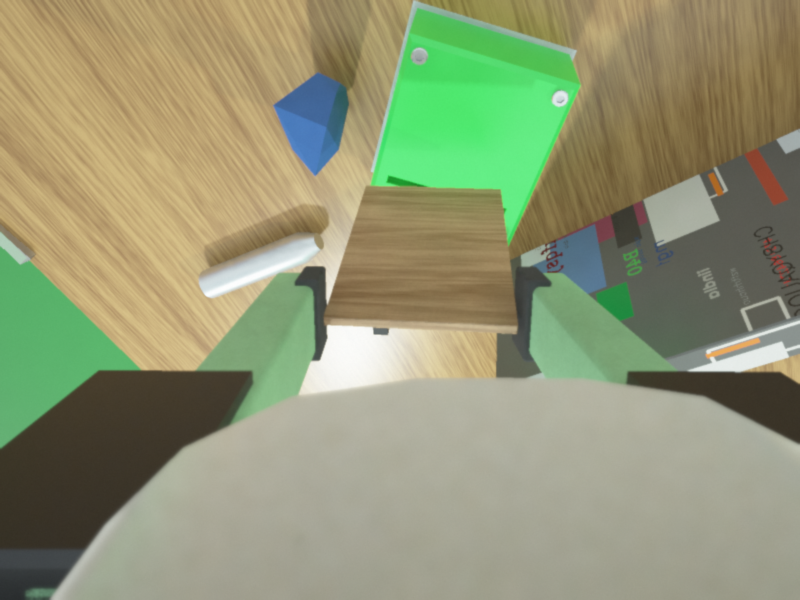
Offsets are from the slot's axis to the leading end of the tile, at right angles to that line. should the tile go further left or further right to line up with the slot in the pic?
further right
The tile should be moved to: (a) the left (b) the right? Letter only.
b
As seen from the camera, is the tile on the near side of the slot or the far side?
near
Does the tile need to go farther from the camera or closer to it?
Farther from the camera, by 13.0 mm.
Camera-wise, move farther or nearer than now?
Farther
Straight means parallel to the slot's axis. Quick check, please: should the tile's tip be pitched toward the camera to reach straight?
Yes
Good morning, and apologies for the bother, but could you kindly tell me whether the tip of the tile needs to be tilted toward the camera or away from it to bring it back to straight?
Toward
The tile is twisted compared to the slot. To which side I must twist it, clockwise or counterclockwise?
Clockwise
